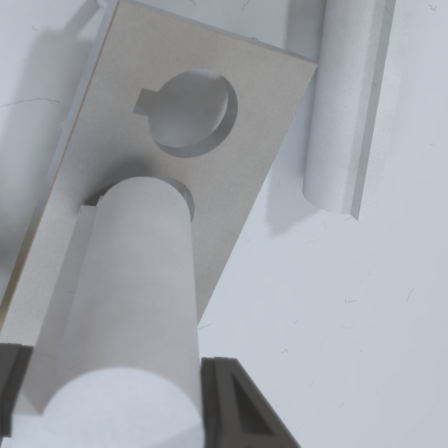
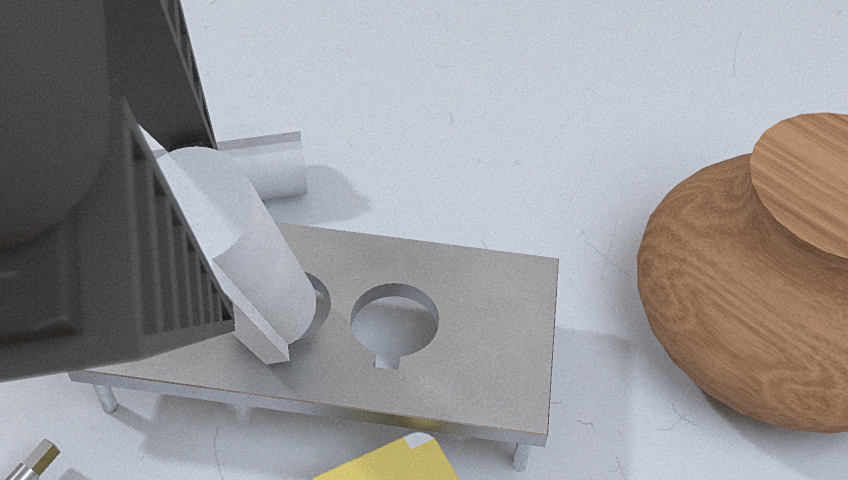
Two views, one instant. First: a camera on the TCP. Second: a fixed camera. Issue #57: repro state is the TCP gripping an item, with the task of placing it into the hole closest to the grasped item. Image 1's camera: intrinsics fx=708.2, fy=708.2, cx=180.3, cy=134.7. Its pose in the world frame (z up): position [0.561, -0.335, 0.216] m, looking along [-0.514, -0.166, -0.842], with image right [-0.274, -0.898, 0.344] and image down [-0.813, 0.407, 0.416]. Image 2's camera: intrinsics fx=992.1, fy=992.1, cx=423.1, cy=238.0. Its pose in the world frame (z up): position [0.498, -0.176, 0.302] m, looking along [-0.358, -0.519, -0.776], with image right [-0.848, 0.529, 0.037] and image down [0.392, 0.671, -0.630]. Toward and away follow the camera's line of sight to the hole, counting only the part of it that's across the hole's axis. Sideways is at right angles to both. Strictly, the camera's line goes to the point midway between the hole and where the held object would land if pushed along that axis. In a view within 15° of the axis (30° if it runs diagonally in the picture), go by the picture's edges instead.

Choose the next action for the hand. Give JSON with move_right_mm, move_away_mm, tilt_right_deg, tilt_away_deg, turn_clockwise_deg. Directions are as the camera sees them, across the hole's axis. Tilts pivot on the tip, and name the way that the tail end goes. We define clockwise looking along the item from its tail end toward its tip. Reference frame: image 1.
{"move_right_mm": 2.9, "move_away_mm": 6.8, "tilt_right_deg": 13, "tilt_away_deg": 18, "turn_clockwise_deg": 16}
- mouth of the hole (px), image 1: x=151, y=216
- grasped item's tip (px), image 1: x=143, y=221
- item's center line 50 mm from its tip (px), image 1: x=134, y=308
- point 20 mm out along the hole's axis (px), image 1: x=173, y=252
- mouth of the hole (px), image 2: x=286, y=304
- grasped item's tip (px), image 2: x=271, y=304
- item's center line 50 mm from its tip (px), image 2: x=234, y=259
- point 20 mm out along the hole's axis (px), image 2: x=281, y=267
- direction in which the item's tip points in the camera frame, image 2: [0.05, 0.31, 0.95]
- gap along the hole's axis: 8.9 mm
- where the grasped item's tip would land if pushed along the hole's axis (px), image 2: x=273, y=320
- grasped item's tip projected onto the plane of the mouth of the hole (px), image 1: x=134, y=206
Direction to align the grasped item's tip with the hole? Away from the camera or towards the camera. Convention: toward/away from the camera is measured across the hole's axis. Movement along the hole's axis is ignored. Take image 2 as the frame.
away
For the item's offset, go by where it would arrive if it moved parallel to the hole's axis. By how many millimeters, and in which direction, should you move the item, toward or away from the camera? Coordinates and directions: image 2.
5.7 mm away from the camera
